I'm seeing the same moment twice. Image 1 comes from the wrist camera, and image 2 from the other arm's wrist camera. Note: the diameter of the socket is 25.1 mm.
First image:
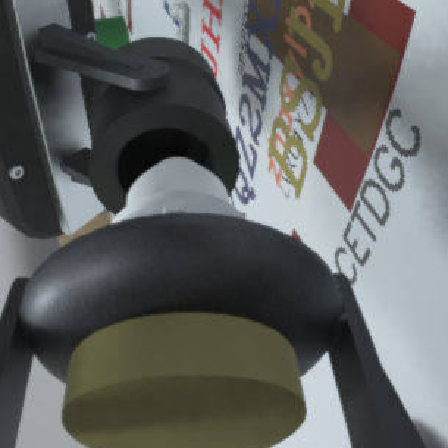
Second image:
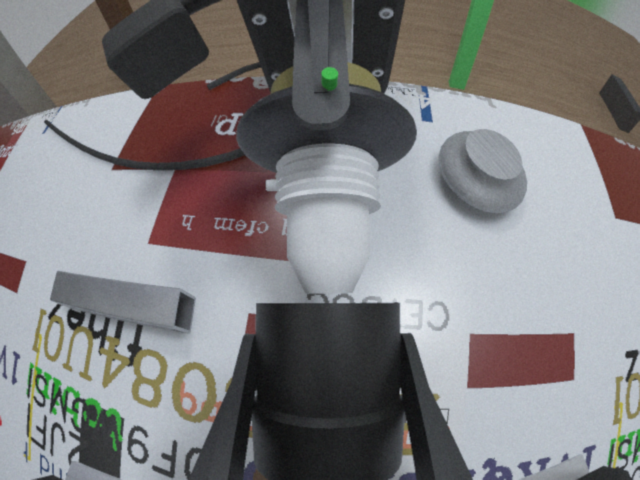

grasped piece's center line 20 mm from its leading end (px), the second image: (328, 224)
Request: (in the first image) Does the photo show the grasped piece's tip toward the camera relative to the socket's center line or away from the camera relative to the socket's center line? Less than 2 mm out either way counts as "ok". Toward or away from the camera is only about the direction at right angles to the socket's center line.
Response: ok
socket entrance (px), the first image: (165, 172)
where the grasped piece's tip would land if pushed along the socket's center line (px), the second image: (328, 304)
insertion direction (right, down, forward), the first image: [-0.07, -0.54, 0.84]
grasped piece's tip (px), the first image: (176, 179)
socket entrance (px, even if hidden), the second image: (328, 304)
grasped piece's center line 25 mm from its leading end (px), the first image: (179, 249)
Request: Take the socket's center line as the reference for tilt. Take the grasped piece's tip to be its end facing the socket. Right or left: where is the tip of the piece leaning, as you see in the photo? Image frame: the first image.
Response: right
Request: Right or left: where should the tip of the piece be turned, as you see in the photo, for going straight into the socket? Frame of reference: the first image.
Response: left
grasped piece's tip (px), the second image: (328, 293)
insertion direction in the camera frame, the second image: [0.00, 0.98, -0.22]
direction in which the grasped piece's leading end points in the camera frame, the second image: [0.01, 0.99, -0.15]
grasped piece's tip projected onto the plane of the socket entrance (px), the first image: (175, 172)
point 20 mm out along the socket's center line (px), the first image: (171, 224)
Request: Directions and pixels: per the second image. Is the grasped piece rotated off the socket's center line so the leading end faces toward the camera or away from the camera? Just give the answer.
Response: away
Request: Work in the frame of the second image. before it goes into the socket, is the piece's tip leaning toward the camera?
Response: no
